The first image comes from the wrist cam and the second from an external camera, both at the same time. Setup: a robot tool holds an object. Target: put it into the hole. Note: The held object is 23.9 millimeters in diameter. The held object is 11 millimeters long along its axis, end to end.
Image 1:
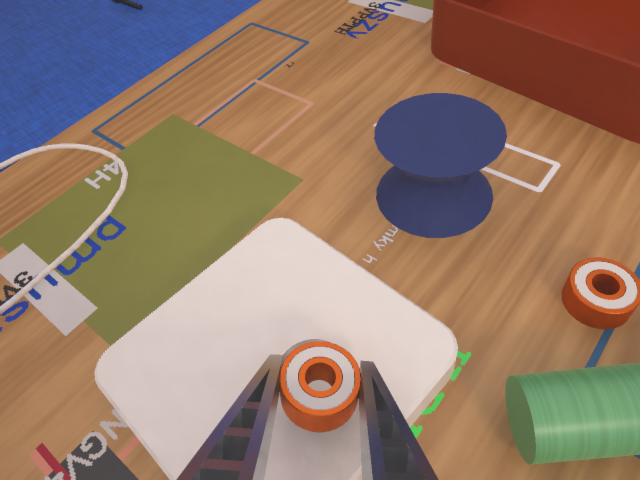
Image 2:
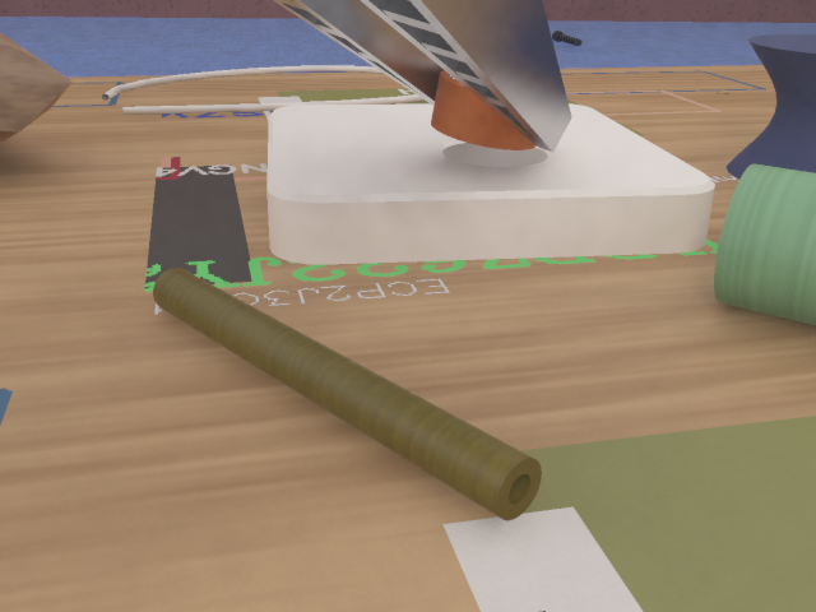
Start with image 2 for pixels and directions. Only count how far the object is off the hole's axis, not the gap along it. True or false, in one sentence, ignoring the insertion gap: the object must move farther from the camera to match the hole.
True, it must move farther from the camera.
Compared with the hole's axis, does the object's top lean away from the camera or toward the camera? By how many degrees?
1° toward
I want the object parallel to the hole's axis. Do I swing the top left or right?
Left
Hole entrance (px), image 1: (312, 372)
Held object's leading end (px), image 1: (319, 393)
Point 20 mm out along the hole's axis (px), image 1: (303, 344)
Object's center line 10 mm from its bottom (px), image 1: (320, 378)
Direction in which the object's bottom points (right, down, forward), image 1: [-0.04, 0.67, 0.74]
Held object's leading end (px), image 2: (484, 132)
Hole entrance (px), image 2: (495, 153)
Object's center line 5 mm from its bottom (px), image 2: (488, 110)
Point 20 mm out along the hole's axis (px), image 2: (500, 65)
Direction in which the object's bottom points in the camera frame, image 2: [-0.17, 0.89, 0.42]
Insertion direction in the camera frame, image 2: [-0.02, 0.92, 0.40]
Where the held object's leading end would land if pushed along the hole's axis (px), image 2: (482, 163)
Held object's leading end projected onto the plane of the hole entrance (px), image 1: (321, 402)
